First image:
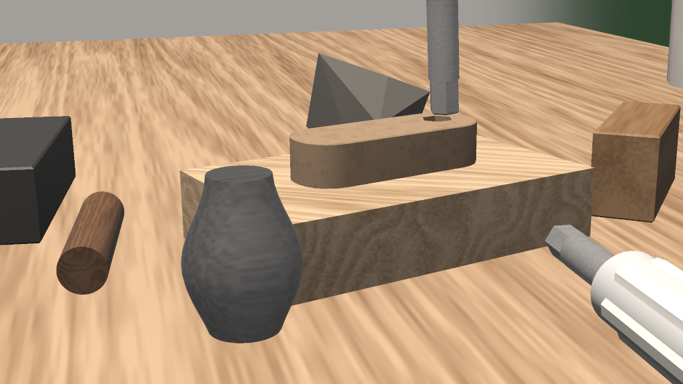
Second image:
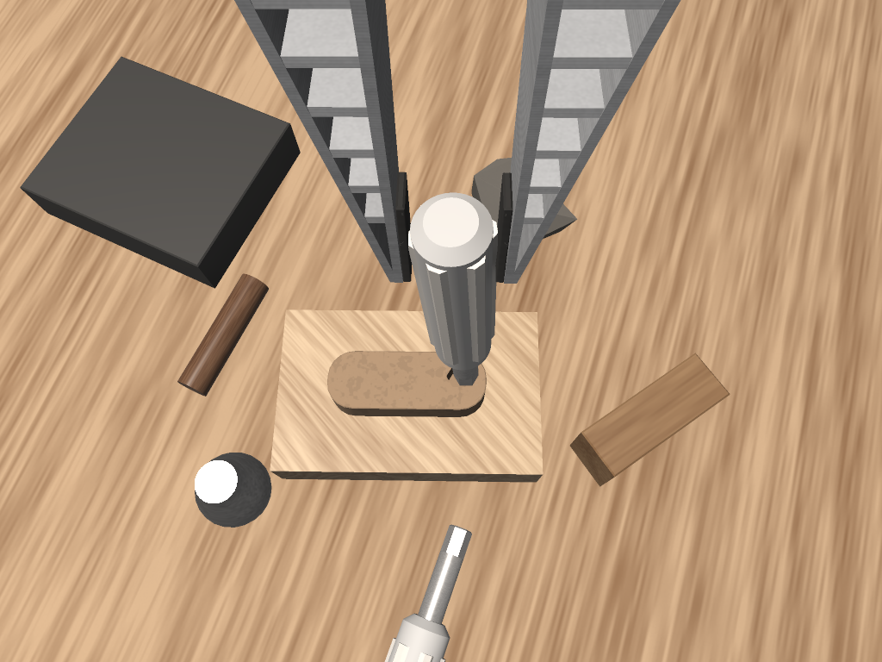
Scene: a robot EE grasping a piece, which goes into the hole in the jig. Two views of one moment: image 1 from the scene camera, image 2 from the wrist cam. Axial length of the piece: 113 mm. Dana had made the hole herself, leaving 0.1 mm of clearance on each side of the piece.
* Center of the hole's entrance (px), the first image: (437,118)
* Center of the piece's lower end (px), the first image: (444,112)
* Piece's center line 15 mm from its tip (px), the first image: (443,61)
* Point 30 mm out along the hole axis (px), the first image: (438,14)
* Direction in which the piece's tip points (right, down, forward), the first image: [0.05, 0.95, 0.30]
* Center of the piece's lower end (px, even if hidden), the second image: (466,375)
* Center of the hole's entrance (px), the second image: (458,376)
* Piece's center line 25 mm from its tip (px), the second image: (463,354)
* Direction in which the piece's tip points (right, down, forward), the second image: [0.06, 0.34, 0.94]
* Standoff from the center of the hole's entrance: 2 mm
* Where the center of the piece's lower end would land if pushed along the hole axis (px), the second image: (466,376)
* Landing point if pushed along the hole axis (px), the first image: (444,117)
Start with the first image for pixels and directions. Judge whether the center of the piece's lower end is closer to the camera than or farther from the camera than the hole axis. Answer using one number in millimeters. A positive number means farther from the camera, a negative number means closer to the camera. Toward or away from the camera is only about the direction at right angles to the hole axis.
1
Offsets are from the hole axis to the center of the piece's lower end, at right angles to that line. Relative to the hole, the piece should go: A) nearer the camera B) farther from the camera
A
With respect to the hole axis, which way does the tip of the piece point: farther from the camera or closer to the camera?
Farther
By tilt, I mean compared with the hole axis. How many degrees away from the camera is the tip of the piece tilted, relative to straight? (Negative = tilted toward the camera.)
2°
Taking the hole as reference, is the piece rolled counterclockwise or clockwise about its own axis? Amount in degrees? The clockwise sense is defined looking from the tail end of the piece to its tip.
0°
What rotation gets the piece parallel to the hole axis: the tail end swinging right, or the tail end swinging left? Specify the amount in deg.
2° right
